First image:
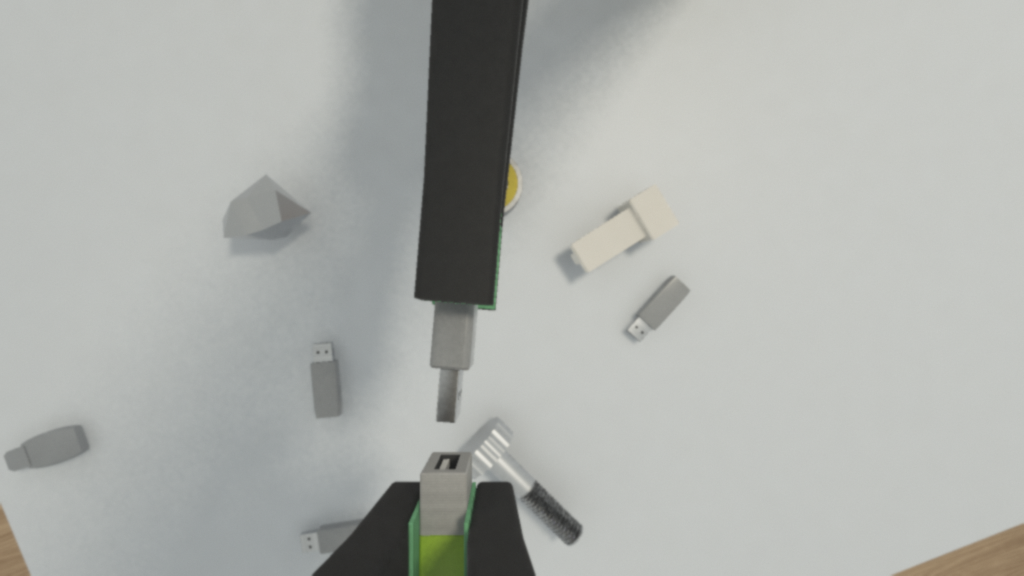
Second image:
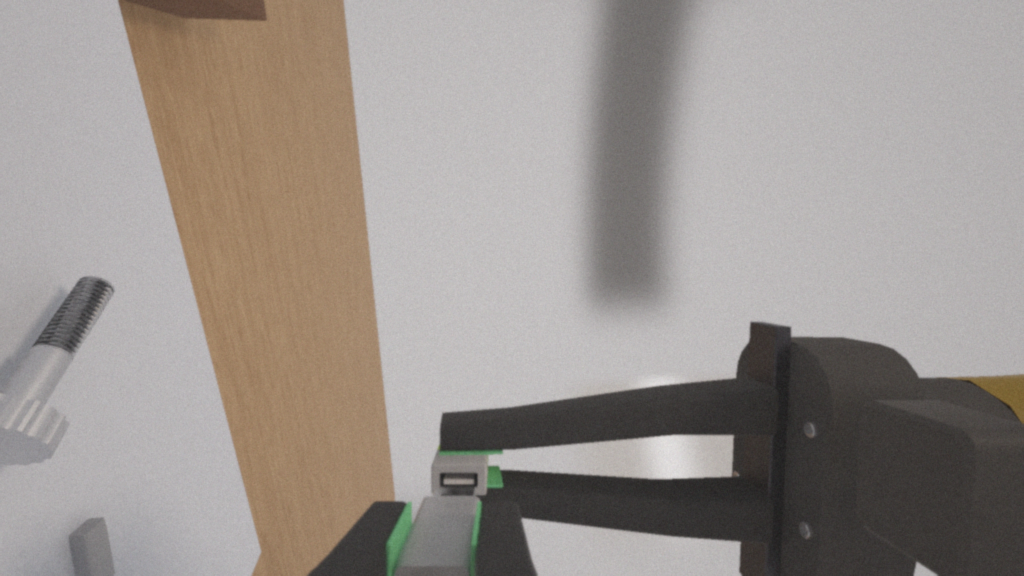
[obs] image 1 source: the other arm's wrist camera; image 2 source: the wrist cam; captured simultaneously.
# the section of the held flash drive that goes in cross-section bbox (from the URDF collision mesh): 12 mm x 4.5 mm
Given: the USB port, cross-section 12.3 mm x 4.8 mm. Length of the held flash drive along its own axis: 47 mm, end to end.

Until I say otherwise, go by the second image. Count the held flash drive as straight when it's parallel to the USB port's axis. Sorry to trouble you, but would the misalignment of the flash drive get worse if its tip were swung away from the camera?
Yes
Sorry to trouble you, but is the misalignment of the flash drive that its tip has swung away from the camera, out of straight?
Yes
